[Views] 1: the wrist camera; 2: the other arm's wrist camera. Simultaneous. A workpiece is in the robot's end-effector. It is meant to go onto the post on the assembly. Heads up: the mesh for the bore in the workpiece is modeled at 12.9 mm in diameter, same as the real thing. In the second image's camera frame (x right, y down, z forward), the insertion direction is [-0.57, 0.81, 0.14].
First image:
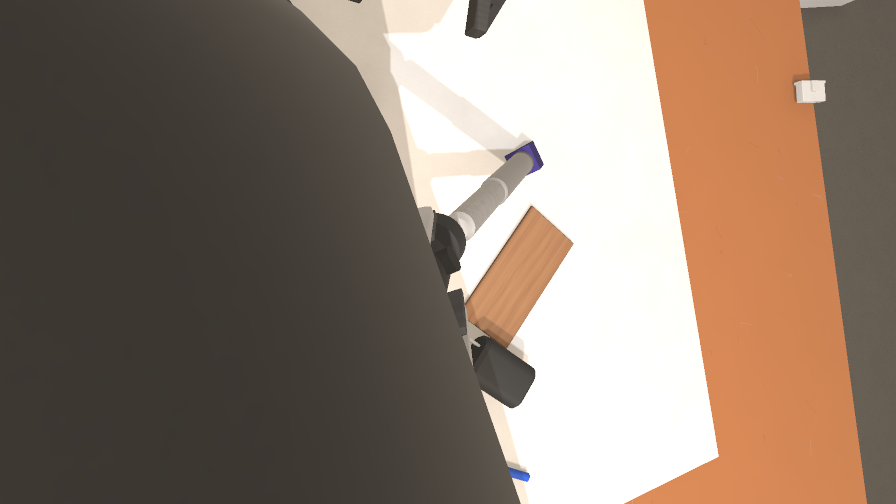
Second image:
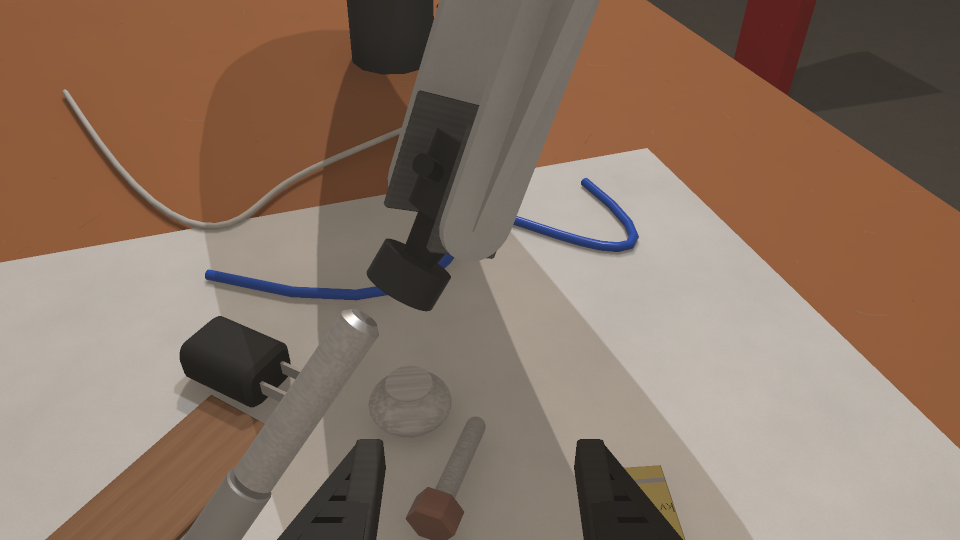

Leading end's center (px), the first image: (438, 240)
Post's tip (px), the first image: (458, 228)
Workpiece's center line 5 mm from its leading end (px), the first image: (434, 245)
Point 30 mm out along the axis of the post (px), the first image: (431, 256)
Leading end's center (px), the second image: (399, 291)
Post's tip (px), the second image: (364, 317)
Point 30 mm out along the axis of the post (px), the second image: (427, 226)
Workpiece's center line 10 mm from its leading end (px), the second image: (417, 259)
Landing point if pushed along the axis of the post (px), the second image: (377, 322)
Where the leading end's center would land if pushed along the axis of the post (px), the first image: (447, 231)
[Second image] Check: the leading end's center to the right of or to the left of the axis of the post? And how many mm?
Right, 4 mm
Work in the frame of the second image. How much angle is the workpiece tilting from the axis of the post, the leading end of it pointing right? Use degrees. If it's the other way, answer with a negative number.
4
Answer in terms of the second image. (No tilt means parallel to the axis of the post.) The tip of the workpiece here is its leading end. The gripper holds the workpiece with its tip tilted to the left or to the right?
The tip is tilted to the right.
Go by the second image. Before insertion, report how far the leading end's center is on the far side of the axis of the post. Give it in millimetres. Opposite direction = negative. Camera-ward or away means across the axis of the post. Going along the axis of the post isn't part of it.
3
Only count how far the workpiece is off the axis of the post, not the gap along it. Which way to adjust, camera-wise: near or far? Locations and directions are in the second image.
Near.
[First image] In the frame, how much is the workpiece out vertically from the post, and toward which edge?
1 mm, toward the bottom edge
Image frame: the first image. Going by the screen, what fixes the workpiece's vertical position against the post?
Bring it higher
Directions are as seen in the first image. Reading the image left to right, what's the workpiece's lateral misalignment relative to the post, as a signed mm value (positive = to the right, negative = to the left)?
-4 mm
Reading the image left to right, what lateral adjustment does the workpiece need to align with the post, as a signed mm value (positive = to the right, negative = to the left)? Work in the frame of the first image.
+4 mm
